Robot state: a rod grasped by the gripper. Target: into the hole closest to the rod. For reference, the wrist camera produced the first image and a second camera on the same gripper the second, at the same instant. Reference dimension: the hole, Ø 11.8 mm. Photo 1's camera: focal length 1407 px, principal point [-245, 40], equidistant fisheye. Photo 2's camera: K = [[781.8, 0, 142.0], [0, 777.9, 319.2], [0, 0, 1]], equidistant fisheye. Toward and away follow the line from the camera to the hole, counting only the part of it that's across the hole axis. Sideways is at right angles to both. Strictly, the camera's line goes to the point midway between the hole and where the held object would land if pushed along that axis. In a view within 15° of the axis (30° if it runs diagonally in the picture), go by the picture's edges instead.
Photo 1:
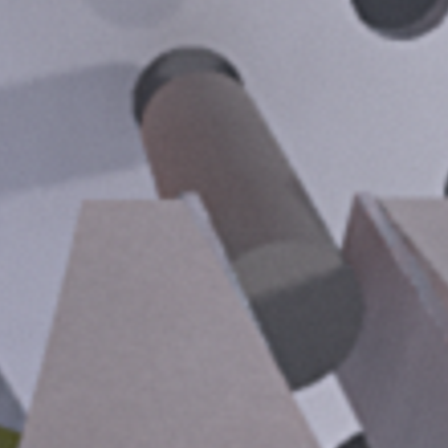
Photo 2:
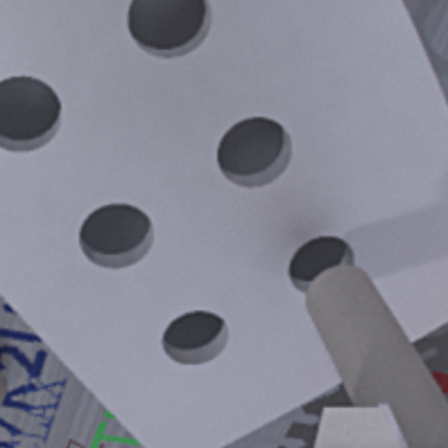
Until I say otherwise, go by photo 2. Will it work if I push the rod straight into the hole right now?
Yes. It's lined up and straight, so slide it straight in.
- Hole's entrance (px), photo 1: [189, 102]
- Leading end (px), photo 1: [200, 129]
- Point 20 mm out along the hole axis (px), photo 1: [218, 170]
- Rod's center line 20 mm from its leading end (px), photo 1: [234, 205]
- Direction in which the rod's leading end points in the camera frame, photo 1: [0.16, -0.25, 0.95]
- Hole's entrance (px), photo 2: [321, 266]
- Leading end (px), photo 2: [339, 295]
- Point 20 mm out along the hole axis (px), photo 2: [362, 336]
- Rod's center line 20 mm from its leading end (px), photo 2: [383, 374]
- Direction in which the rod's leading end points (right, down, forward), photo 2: [-0.12, -0.58, 0.81]
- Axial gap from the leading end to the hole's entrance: 8.8 mm
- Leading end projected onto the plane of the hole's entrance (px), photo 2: [322, 266]
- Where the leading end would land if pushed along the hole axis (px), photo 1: [188, 101]
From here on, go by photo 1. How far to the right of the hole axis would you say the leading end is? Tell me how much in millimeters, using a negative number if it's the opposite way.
0.0
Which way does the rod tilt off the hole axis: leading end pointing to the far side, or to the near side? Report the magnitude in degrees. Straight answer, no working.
0°
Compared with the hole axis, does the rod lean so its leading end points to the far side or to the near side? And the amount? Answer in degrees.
0°
